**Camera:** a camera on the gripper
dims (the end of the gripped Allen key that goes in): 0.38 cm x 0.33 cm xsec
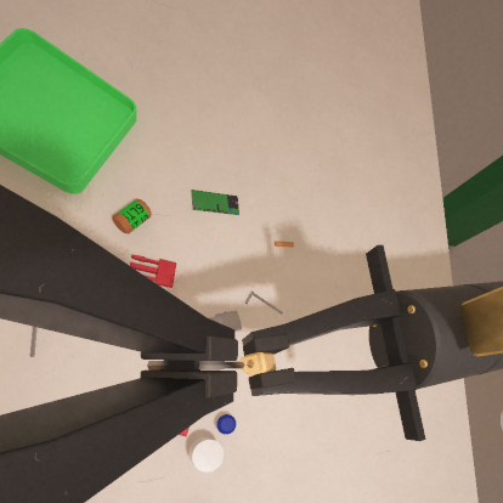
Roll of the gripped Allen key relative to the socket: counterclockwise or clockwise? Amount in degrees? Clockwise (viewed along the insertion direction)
Unclear from this view: probably between 44° clockwise and 4° clockwise. A closer look or another angle would help.
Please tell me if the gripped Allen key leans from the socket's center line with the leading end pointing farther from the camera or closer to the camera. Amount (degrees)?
farther, 3°
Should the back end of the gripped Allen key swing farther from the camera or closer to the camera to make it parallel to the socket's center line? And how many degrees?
farther, 3°
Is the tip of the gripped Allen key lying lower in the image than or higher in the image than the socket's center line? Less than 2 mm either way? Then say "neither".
neither
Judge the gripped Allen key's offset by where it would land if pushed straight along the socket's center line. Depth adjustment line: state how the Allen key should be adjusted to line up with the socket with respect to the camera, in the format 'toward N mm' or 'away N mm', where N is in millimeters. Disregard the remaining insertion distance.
toward 3.2 mm
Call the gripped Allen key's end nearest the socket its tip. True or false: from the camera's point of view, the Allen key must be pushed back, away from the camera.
False
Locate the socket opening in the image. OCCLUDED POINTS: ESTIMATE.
(249, 363)
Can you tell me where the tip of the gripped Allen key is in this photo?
(241, 365)
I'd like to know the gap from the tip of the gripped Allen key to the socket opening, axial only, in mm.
2.7 mm
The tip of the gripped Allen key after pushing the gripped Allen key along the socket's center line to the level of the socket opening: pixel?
(243, 365)
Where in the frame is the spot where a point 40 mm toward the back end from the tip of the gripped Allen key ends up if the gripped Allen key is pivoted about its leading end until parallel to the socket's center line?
(195, 366)
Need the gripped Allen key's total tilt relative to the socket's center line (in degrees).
3°
